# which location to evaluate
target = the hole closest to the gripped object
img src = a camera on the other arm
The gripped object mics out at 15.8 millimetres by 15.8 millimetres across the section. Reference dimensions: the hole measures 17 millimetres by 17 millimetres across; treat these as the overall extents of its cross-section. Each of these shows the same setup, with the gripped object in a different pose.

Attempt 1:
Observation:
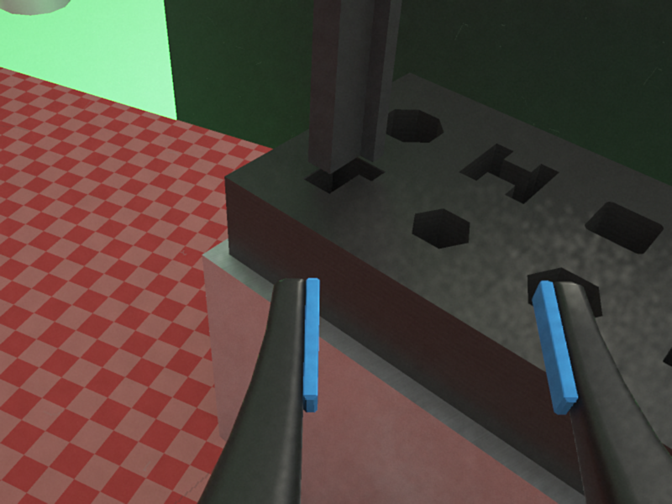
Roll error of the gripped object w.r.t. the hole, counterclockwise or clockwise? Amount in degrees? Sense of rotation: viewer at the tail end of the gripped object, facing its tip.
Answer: 0°
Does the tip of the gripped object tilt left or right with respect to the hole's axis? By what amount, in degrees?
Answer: 0°
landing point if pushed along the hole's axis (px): [338, 171]

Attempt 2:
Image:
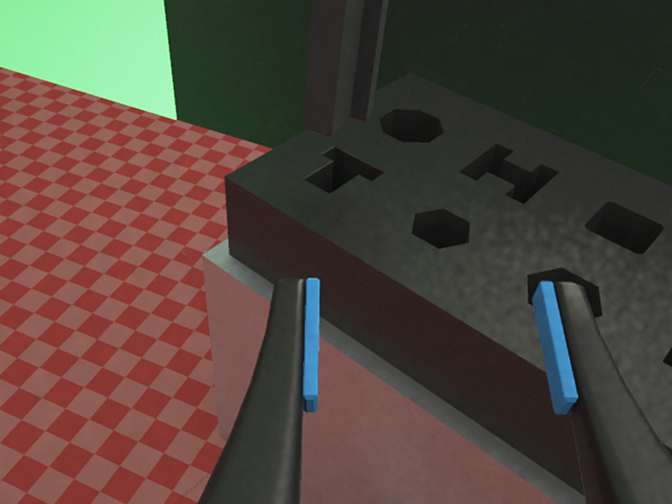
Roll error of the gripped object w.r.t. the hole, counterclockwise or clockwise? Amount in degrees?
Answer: counterclockwise, 18°
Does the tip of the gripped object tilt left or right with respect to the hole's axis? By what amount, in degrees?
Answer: left, 2°
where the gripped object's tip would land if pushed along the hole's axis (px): [326, 175]

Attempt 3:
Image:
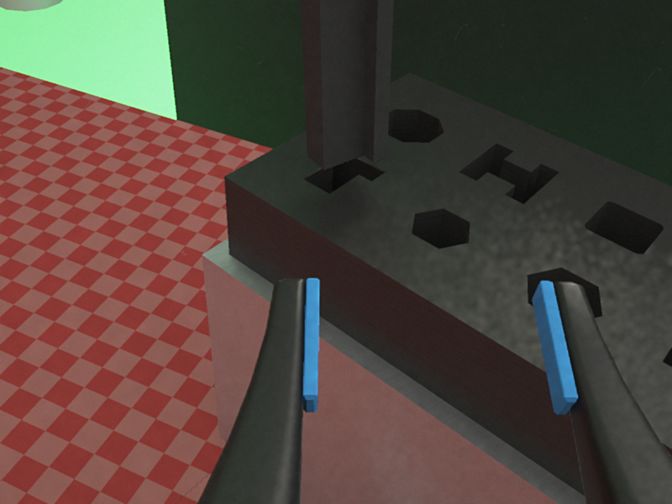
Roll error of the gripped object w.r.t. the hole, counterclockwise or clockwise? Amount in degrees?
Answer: clockwise, 15°
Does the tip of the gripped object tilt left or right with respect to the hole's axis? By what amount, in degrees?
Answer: right, 4°
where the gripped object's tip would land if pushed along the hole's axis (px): [340, 181]

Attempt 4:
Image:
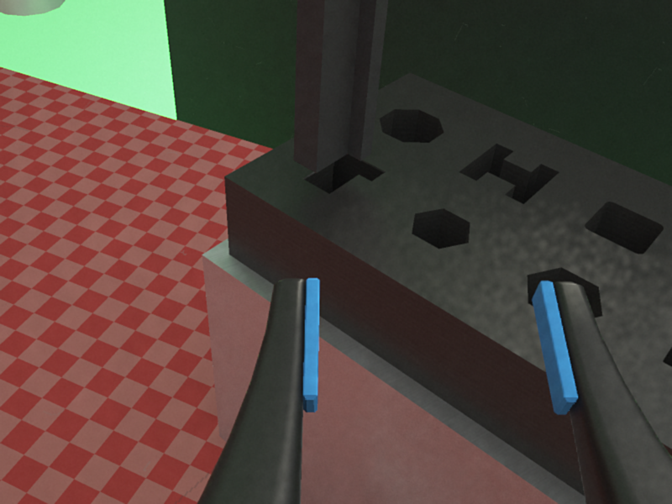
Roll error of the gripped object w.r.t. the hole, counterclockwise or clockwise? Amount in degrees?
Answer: 0°
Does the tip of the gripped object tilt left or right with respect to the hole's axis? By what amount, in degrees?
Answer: 0°
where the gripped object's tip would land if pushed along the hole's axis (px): [324, 179]

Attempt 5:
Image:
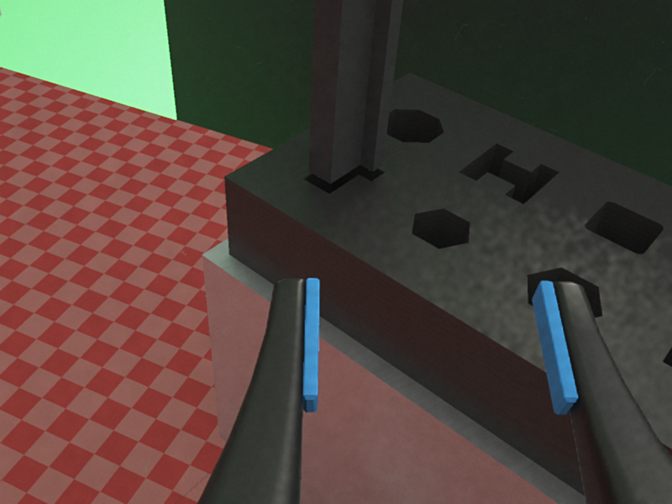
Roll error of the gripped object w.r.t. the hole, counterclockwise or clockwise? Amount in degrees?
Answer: 0°
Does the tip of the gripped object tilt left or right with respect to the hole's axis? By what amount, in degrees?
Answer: 0°
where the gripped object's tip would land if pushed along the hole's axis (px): [339, 171]
